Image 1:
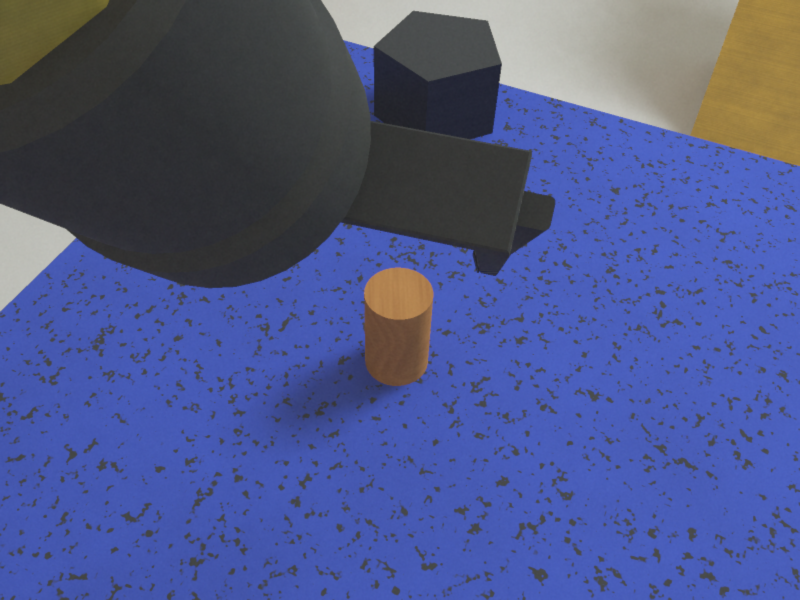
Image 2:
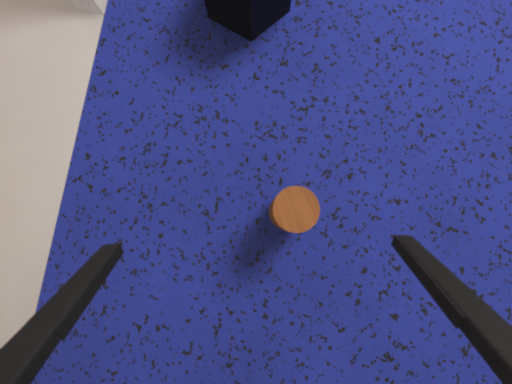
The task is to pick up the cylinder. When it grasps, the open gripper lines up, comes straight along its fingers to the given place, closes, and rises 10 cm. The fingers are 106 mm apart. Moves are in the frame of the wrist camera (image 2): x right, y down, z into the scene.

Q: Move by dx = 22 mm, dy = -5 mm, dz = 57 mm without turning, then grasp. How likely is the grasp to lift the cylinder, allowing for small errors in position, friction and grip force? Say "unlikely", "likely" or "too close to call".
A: likely

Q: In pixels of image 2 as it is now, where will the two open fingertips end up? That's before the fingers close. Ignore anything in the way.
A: (208, 218) and (375, 213)

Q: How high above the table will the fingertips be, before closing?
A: 26 mm

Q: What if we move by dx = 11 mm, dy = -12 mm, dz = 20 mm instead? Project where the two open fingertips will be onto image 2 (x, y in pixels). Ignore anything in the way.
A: (170, 212) and (391, 205)

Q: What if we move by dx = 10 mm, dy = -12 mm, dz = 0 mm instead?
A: (148, 216) and (418, 208)
